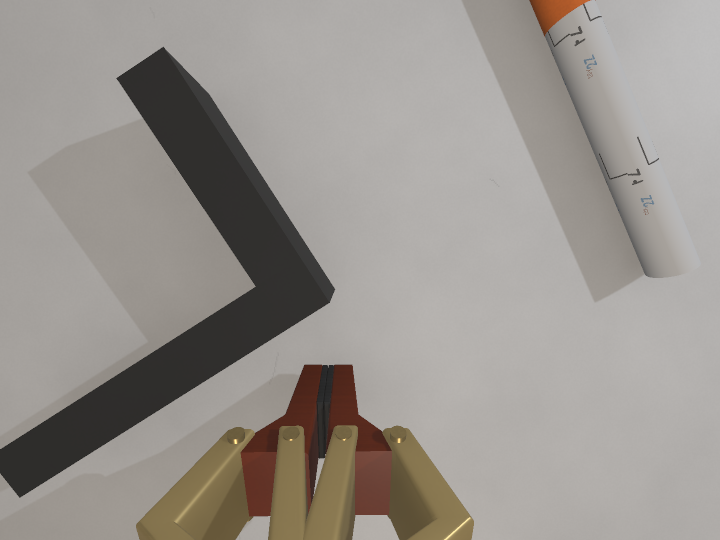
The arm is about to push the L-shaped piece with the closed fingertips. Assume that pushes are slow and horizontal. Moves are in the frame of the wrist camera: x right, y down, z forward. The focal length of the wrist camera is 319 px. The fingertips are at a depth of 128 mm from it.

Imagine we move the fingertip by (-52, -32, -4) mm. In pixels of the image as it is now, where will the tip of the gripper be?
(195, 310)

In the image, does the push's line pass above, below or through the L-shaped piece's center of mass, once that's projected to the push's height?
Below it

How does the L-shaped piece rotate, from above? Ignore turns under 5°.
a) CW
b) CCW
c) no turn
a

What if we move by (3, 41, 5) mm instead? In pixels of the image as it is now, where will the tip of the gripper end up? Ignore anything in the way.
(337, 485)

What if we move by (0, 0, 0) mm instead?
(328, 390)

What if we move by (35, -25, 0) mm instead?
(416, 327)

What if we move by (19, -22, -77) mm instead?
(399, 434)
